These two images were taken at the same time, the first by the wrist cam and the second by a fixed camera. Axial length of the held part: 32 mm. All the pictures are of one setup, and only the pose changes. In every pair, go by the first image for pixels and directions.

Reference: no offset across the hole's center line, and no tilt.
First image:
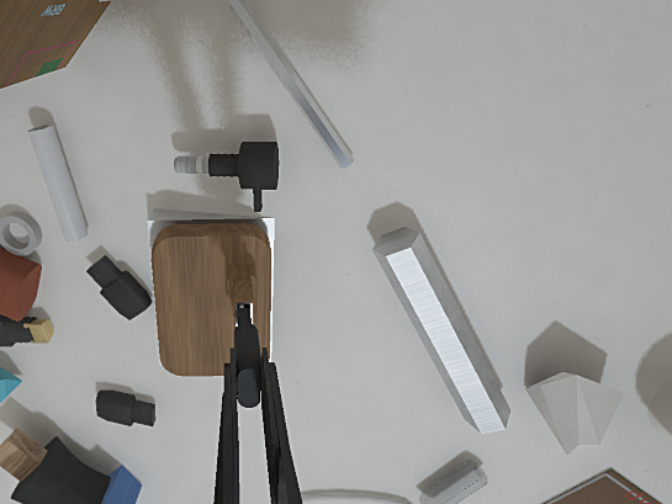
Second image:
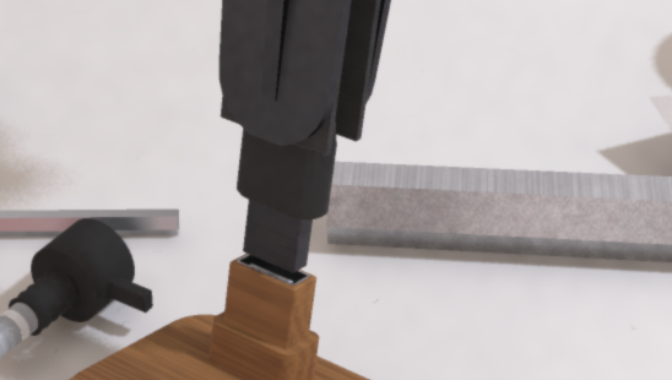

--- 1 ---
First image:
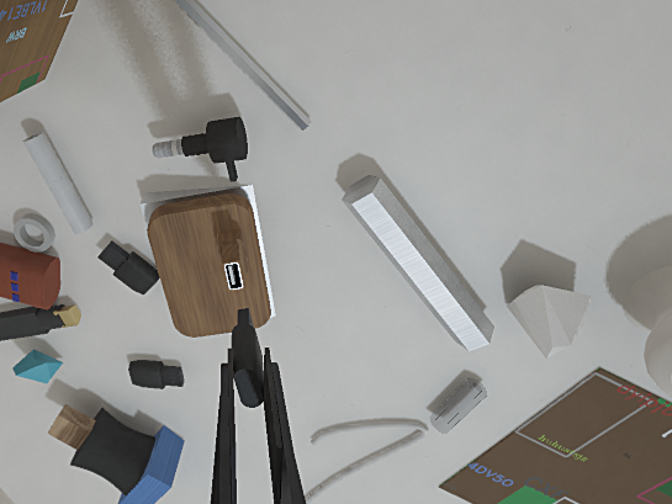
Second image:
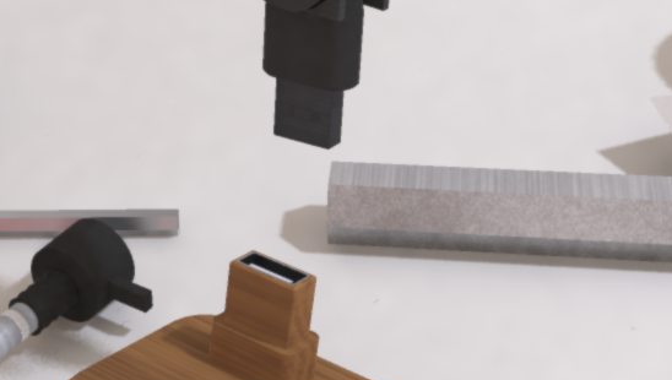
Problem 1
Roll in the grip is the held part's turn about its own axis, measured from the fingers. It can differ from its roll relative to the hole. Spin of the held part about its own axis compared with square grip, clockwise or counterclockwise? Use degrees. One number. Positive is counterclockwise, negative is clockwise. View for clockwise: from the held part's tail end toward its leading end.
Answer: +13
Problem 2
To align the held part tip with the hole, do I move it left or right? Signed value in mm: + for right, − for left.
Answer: -3.7
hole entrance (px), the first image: [233, 276]
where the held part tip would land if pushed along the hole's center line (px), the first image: [242, 278]

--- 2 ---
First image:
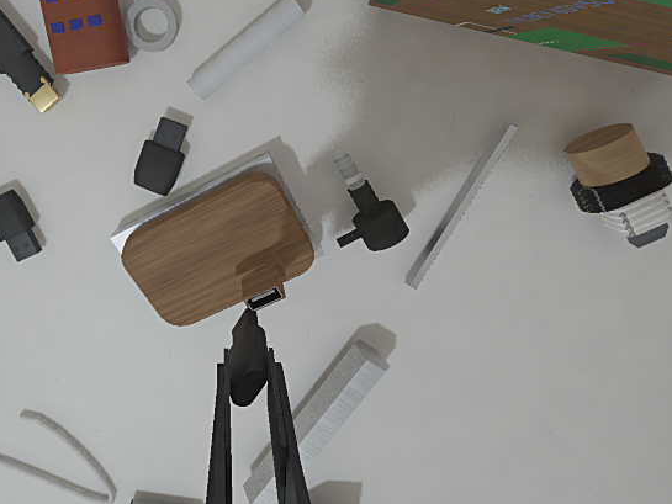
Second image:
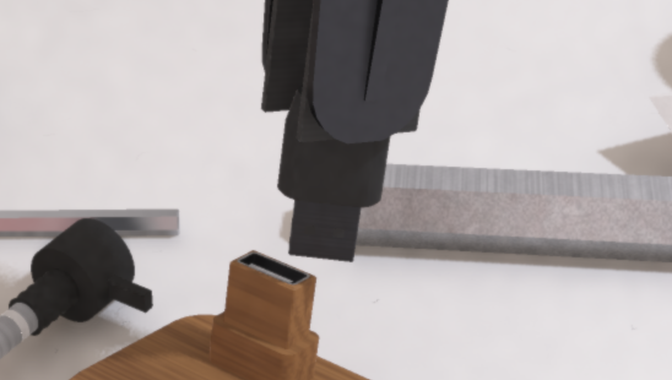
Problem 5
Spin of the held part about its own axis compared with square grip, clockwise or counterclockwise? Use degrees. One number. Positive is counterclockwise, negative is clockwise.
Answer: -28
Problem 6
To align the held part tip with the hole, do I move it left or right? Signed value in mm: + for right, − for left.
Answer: +8.4
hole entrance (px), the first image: [264, 298]
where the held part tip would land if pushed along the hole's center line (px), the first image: [243, 309]

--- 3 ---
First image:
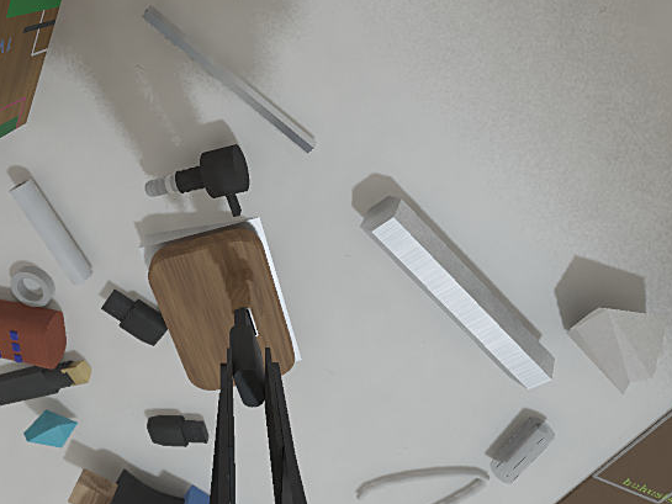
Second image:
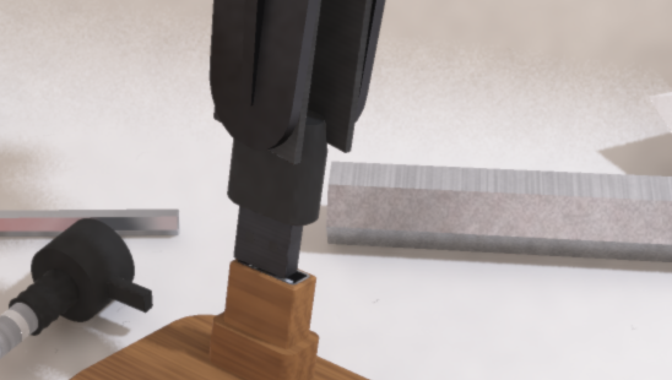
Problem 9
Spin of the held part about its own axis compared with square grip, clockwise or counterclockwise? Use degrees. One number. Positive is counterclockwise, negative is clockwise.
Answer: +16
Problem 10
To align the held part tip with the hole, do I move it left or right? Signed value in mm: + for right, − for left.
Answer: +0.7
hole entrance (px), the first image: [246, 323]
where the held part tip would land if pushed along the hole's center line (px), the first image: [244, 320]
